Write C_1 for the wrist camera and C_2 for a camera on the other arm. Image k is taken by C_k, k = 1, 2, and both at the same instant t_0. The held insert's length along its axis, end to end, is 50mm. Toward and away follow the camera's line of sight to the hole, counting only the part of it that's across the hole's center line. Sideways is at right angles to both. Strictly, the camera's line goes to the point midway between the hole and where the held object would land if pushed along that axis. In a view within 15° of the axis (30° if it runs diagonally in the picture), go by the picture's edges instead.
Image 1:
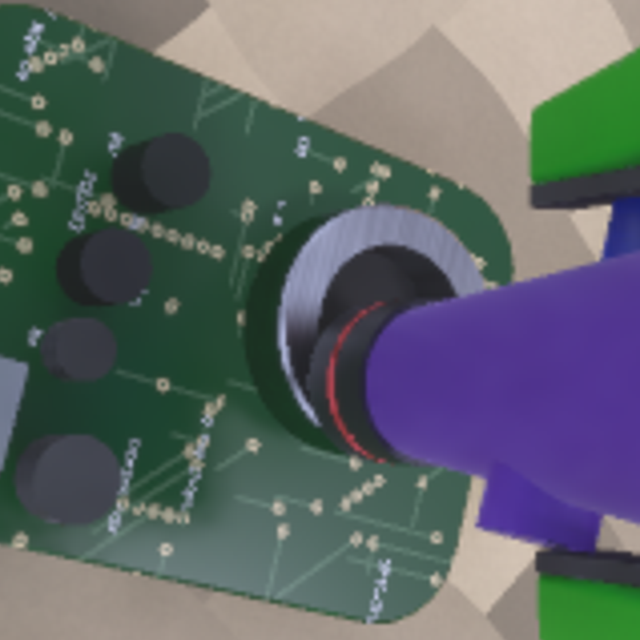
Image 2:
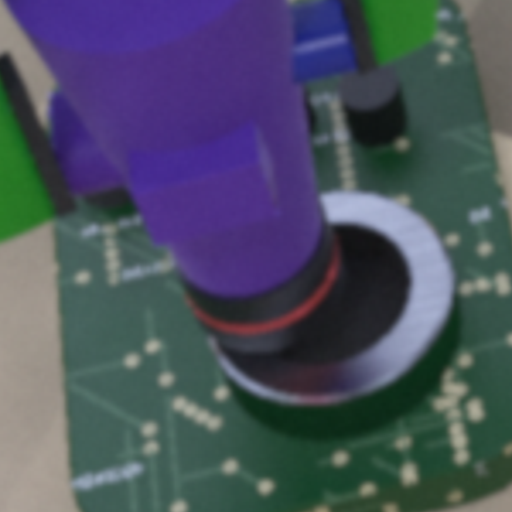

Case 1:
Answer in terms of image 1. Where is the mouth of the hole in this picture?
[393, 330]
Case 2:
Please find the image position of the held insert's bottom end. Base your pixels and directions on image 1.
[374, 382]
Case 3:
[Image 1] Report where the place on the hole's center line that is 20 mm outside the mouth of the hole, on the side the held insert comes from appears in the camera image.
[526, 321]
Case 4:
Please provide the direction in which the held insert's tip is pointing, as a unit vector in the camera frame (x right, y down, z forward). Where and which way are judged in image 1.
[-0.58, -0.03, 0.81]
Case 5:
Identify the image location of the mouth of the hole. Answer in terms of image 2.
[328, 291]
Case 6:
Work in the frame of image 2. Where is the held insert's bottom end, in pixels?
[269, 288]
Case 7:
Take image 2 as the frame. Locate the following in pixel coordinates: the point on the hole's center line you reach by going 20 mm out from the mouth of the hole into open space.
[289, 166]
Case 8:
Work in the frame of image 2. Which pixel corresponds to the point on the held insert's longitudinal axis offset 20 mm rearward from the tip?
[222, 164]
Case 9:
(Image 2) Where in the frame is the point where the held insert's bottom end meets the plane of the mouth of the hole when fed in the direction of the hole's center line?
[271, 293]
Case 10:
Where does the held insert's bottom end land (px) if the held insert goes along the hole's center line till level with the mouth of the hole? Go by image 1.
[369, 382]
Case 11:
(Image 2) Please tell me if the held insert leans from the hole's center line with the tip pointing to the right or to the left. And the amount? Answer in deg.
1° right
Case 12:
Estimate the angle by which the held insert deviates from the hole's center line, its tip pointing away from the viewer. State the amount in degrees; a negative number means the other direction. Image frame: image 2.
0
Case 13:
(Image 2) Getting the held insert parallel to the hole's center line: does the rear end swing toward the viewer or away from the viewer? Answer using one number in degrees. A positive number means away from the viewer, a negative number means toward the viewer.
0
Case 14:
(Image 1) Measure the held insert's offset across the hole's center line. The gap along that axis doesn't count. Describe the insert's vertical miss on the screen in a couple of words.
Too far down
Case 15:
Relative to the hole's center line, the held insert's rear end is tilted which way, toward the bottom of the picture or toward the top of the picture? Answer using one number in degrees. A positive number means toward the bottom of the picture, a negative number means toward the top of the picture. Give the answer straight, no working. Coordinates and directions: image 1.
1
